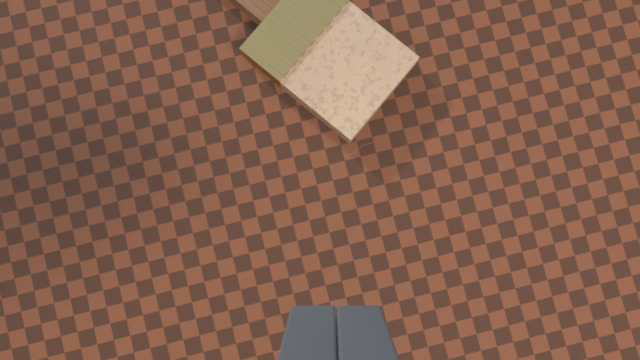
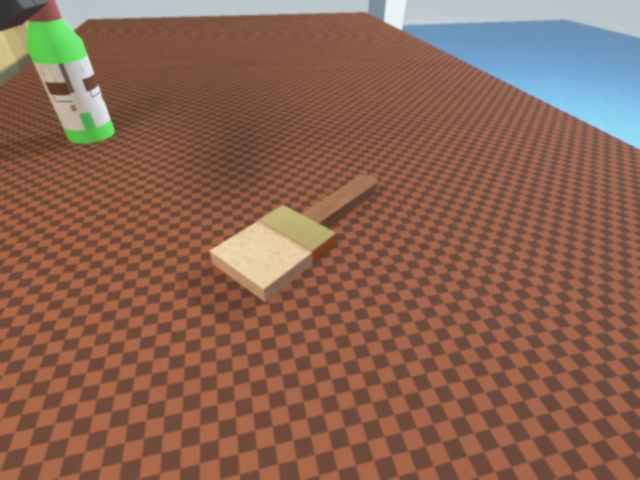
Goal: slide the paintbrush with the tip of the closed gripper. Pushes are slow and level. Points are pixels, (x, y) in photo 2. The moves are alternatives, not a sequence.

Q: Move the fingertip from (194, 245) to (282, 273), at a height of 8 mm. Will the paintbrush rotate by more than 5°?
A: Yes

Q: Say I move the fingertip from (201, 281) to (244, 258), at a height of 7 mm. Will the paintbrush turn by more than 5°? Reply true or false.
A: false

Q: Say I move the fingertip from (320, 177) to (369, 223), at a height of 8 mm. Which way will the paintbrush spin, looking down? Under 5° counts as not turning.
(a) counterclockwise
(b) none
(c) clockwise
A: c

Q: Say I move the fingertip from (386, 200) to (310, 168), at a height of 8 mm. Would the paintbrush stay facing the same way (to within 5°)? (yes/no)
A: no

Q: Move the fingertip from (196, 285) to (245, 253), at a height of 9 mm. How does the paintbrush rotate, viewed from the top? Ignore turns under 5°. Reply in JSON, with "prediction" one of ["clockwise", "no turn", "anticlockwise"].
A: {"prediction": "no turn"}

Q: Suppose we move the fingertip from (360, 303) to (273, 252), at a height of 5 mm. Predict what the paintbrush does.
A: It slides, and turns clockwise by about 25° (seen from above).

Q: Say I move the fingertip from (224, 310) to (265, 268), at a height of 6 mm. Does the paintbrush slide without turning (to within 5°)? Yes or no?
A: Yes

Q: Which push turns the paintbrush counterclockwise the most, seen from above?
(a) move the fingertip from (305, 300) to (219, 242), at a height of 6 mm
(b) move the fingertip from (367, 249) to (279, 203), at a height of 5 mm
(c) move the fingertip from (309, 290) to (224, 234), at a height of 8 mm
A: (b)
